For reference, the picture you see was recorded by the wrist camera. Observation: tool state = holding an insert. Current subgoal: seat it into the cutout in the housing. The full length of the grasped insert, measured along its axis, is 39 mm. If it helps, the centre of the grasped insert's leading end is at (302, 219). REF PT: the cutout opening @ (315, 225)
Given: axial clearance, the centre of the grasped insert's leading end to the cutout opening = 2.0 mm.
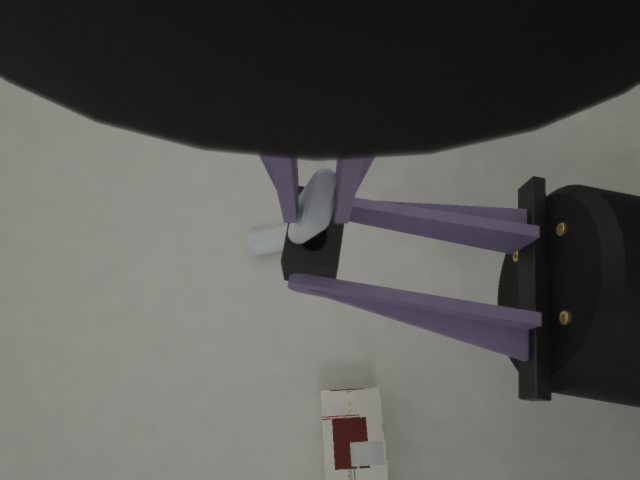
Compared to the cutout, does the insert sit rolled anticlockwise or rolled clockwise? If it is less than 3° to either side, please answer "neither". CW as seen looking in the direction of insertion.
clockwise

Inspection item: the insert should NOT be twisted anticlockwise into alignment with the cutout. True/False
False

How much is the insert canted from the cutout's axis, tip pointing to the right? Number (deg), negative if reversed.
-9

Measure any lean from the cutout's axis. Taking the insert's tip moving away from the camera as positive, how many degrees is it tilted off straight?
15°

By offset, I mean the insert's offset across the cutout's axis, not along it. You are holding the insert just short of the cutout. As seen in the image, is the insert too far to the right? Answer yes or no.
No

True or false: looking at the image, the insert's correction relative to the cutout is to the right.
True

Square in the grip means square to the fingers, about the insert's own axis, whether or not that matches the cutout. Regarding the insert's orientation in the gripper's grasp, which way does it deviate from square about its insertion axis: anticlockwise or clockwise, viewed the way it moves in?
Clockwise

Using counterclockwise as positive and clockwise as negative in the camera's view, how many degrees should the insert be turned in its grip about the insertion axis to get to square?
+14°

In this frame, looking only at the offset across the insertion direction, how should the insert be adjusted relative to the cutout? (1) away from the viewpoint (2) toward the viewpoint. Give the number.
2

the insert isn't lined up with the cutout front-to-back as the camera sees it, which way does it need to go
forward, toward the camera

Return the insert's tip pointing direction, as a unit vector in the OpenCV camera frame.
[-0.17, 0.10, 0.98]

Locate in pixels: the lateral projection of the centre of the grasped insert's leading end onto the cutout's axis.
(315, 223)

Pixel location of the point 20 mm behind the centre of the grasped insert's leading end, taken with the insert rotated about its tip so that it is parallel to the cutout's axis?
(300, 193)

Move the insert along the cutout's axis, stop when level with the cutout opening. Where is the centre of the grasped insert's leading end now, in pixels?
(302, 221)
